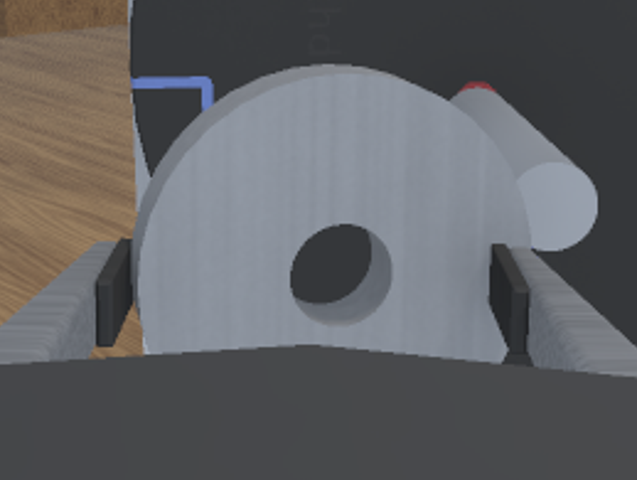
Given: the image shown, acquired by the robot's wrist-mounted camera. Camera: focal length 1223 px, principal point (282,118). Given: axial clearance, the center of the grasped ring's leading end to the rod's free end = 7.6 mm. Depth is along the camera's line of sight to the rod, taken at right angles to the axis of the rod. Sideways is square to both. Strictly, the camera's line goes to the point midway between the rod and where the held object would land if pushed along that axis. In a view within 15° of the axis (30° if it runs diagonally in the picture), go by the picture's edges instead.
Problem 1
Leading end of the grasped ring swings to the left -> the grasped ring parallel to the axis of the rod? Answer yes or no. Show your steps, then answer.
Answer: Leading end at (323,255)
10 mm back along its center line: (346,281)
If it were straight, that would be at (329,284)
The difference has a component of 16.8 px to the right
At about 9.11 px/mm, that's 16.8 / 9.11 = 1.8 mm
Its back end leans asin(1.8 / 10) = 10° that way, so its leading end points to the left
Answer: No
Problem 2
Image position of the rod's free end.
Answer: (552,207)
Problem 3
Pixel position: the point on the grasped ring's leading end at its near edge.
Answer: (233,90)
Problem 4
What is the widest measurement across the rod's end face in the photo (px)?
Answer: 93 px
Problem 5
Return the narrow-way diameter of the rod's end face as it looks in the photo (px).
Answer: 87 px
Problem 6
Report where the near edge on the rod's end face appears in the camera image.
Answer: (532,167)
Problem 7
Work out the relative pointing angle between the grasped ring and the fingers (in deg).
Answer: 14°
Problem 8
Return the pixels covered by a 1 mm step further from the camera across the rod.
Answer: 7.7
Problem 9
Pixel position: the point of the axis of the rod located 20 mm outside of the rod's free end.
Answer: (597,257)
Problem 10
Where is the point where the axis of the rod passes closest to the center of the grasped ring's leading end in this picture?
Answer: (568,224)
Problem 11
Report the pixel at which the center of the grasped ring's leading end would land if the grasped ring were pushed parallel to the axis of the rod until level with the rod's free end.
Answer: (319,236)
